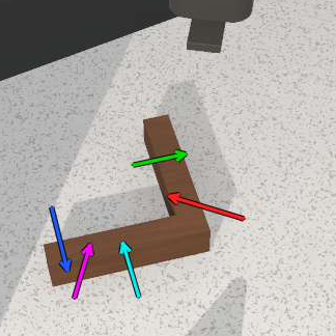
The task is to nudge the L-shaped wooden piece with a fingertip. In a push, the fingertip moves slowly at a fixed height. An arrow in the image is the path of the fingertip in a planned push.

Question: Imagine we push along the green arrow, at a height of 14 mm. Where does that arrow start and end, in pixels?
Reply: From (133, 164) to (185, 154)

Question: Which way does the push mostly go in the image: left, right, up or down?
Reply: right

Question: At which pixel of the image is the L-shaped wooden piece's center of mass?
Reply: (148, 213)

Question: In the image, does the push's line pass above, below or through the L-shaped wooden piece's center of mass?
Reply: Above it

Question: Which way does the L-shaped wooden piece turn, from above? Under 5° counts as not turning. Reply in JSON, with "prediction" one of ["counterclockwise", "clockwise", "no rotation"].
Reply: {"prediction": "clockwise"}
